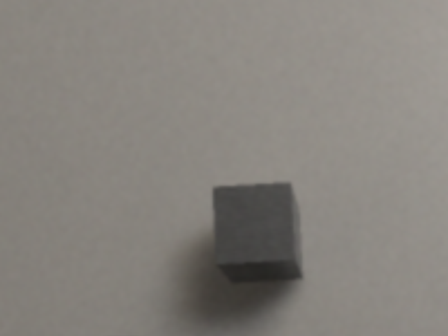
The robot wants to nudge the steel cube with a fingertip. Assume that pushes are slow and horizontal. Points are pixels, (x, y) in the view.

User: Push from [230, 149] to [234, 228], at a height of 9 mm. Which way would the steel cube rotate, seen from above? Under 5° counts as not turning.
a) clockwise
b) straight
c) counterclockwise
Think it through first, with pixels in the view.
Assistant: In the view, it goes mostly down.
The center of mass is at [260, 235]. Projected to the push's height, it's at [263, 240].
The push's line passes left of the center of mass.
Pushing down, left of the center of mass, turns it counterclockwise.
Answer: c
